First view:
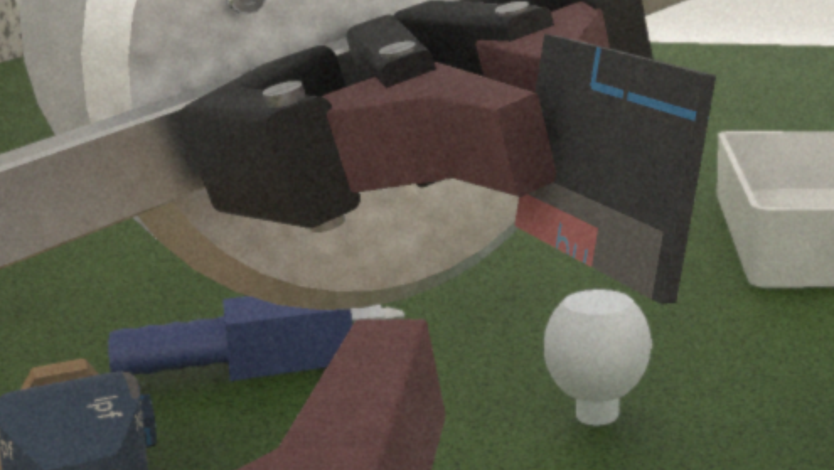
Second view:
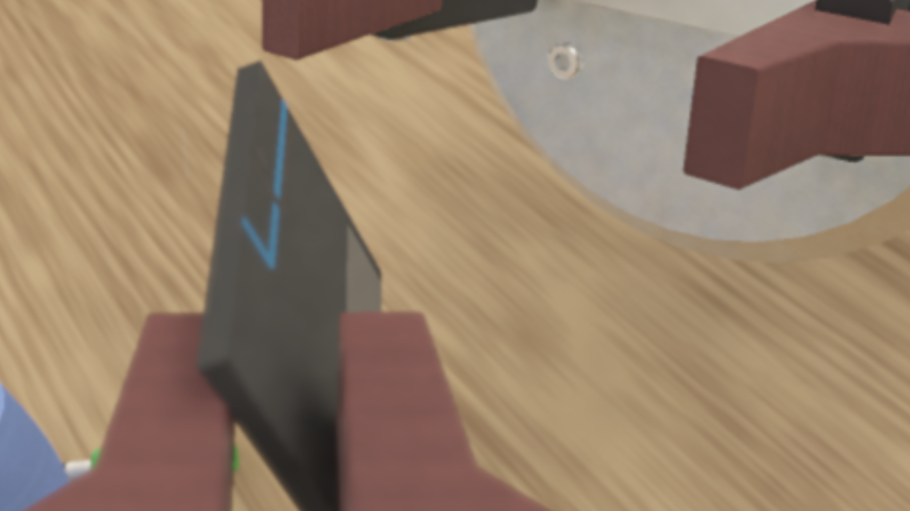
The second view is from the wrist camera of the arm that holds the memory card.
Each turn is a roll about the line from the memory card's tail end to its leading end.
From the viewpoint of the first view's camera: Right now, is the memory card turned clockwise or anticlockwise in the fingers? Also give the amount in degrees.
25.2° clockwise

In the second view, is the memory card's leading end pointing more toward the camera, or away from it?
Away

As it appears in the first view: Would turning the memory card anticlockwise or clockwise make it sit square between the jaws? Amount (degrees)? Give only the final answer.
25.2° anticlockwise
